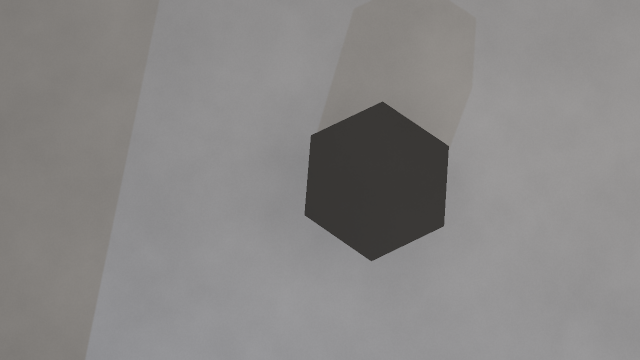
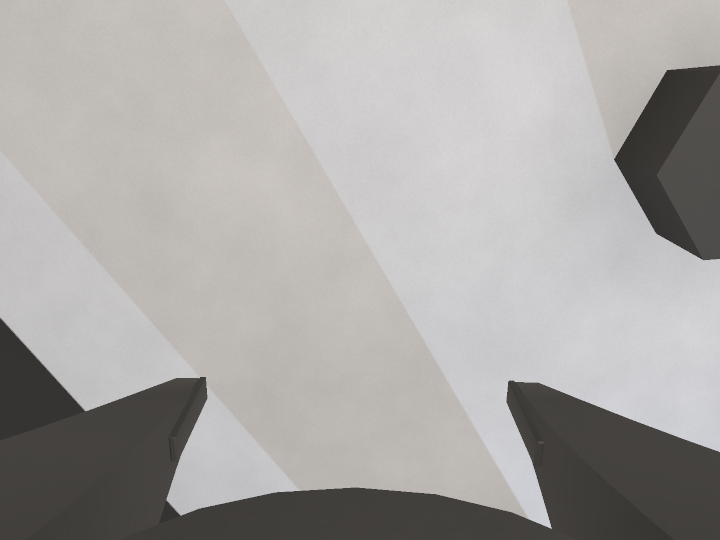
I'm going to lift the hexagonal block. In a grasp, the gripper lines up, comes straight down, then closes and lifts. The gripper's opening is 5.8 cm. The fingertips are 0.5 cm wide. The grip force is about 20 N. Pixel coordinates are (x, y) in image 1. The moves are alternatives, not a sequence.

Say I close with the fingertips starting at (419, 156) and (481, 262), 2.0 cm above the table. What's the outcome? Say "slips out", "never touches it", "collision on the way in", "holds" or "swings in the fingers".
collision on the way in

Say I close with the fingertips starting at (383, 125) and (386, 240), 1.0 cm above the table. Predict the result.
A finger hits the hexagonal block on the way in.
